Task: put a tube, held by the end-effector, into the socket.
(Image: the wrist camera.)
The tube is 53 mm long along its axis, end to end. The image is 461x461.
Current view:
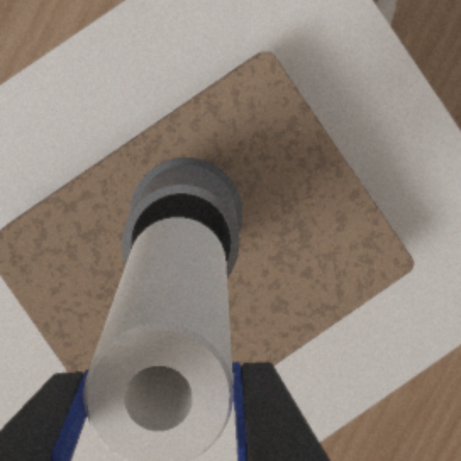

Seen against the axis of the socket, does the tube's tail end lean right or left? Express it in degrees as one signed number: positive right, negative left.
1
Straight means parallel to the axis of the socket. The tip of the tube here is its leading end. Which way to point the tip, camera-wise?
Away from the camera.
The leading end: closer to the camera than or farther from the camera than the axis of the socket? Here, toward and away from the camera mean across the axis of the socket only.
farther
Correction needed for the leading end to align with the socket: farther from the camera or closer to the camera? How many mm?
5 mm closer
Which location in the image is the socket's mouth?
[181, 243]
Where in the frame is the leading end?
[177, 265]
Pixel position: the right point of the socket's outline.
[230, 251]
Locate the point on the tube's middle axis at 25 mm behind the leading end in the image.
[170, 314]
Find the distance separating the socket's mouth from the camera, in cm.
15.6 cm
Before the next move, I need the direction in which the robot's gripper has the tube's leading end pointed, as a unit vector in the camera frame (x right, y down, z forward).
[-0.03, -0.06, 1.00]
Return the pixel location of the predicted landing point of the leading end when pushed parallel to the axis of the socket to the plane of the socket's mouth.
[177, 262]
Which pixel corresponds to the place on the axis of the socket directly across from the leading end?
[180, 245]
